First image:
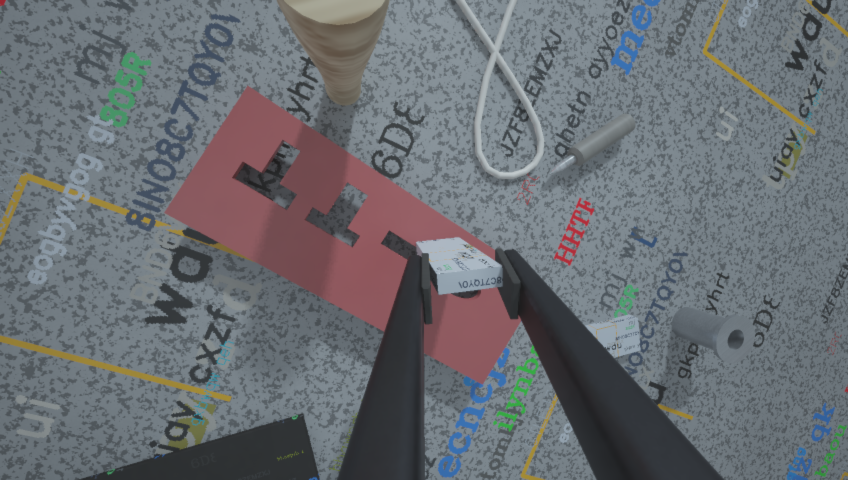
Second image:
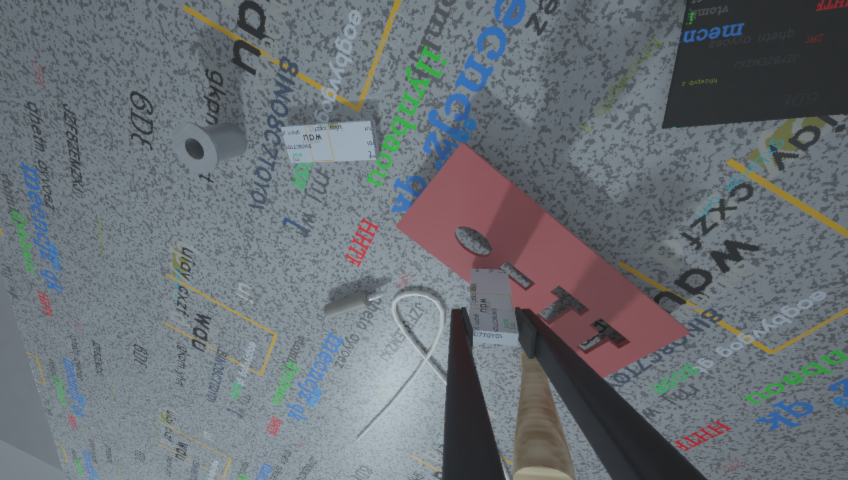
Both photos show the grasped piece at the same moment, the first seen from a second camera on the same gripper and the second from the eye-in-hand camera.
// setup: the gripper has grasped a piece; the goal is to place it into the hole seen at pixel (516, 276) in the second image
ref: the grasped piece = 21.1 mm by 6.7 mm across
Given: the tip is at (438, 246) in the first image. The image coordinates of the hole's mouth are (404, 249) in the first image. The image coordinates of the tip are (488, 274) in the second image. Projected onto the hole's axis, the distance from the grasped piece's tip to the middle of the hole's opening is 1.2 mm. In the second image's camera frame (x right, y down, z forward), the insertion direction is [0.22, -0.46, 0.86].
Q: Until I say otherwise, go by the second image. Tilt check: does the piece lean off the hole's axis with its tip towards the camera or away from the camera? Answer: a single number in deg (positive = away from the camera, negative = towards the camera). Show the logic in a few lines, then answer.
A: Tip at (488, 274)
50 mm back along its center line: (492, 328)
If it were straight, that would be at (483, 333)
The difference has a component of 5.6 px towards the camera
At about 1.68 px/mm, that's 5.6 / 1.68 = 3.3 mm
Its rear end leans asin(3.3 / 50) = 4° that way, so its tip points away from the camera
=> 4

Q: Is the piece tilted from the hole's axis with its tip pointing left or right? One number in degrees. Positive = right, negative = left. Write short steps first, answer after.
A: Tip at (488, 274)
50 mm back along its center line: (492, 328)
If it were straight, that would be at (483, 333)
The difference has a component of 8.8 px right
At about 2.25 px/mm, that's 8.8 / 2.25 = 3.9 mm
Its rear end leans asin(3.9 / 50) = 4° that way, so its tip points left
=> -4

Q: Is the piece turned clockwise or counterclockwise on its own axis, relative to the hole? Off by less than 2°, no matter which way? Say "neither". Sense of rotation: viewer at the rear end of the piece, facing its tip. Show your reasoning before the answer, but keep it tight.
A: Across its tip, its midline runs from (470, 273) to (506, 275)
Matched to the hole, that would run from (474, 263) to (501, 284)
So it's rolled about 38° counterclockwise
=> counterclockwise

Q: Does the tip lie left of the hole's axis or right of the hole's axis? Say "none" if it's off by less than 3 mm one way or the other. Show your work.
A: Tip at (488, 274), hole at (516, 276)
Gap along the axis ≈ 1.2 mm
Pushed straight in, it lands at (488, 273)
Its miss has a component of 28.1 px left
Scale that way ≈ 1.75 px/mm
Offset = 28.1 / 1.75 = 16.1 mm
=> left
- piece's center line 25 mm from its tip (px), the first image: (449, 257)
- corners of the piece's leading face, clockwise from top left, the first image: (415, 241), (458, 237), (459, 250), (417, 255)
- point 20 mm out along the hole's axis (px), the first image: (411, 254)
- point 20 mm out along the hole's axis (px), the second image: (517, 297)
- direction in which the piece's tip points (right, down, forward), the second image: [0.15, -0.39, 0.91]
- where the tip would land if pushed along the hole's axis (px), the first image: (437, 246)
